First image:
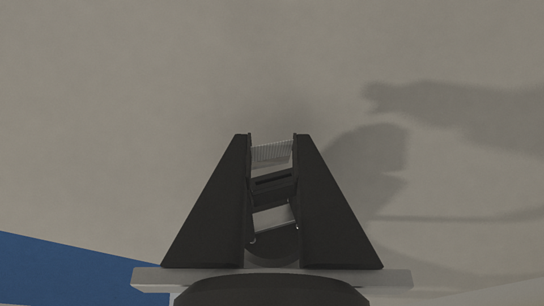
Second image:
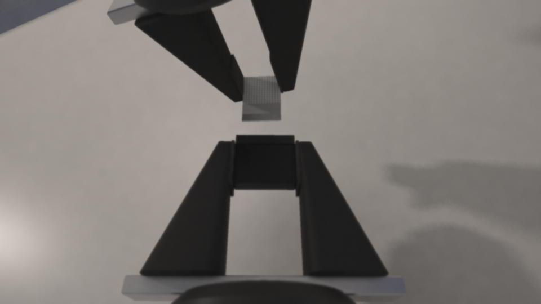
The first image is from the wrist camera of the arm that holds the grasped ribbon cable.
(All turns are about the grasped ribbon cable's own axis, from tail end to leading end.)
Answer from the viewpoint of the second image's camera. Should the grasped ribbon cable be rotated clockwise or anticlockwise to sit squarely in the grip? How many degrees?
Anticlockwise, 12.8°

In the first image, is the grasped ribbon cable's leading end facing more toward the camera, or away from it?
Away
